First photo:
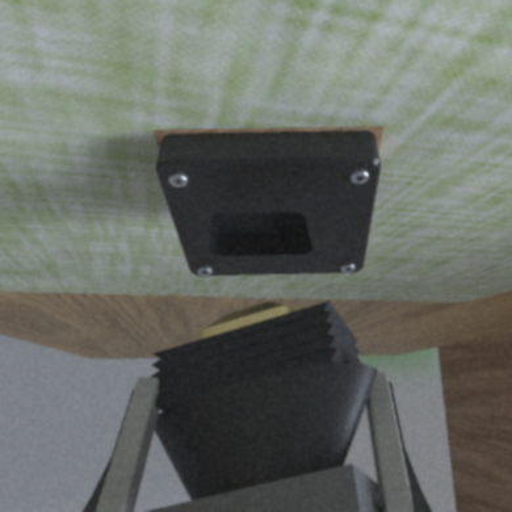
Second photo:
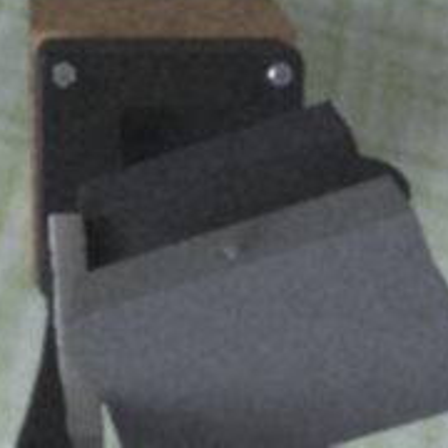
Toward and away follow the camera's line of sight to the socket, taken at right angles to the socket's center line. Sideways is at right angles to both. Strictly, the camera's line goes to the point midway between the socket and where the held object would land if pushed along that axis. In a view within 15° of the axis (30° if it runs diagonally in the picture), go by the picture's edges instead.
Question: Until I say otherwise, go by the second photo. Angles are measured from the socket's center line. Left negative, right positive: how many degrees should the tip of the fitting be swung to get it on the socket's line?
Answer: -6°

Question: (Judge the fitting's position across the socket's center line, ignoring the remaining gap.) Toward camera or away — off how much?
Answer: 3.1 mm toward the camera.

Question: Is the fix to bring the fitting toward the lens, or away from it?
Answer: Away from the lens, 3.1 mm.

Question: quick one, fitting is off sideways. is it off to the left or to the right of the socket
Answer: to the right

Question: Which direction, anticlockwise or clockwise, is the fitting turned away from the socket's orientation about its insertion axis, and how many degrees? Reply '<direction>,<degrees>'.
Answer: anticlockwise,21
